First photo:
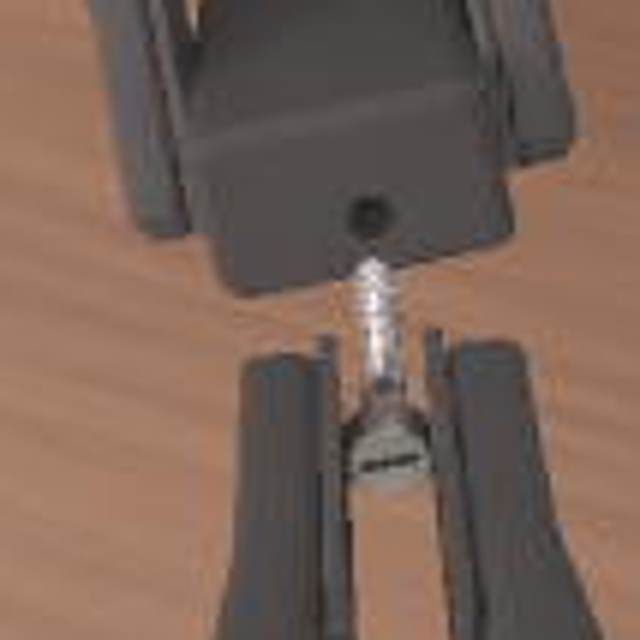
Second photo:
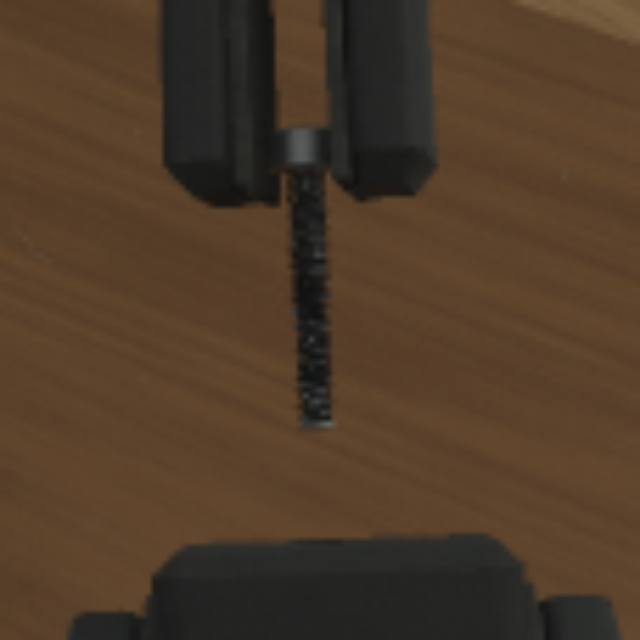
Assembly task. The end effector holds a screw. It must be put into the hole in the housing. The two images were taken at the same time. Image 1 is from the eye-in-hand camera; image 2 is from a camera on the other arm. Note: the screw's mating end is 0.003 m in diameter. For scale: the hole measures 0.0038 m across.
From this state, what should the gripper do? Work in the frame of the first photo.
It's lined up and straight, so slide it straight in.
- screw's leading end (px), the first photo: (374, 274)
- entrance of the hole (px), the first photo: (370, 218)
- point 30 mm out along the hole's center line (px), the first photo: (390, 478)
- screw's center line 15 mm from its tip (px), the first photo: (384, 404)
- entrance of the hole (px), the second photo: (321, 542)
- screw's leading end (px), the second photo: (316, 428)
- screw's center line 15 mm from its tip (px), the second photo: (307, 213)
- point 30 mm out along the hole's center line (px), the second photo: (303, 112)
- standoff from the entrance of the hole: 7.7 mm
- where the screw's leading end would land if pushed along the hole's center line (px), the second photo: (321, 542)
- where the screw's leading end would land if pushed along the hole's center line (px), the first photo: (370, 218)

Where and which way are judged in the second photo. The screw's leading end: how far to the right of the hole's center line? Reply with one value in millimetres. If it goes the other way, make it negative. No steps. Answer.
0.0
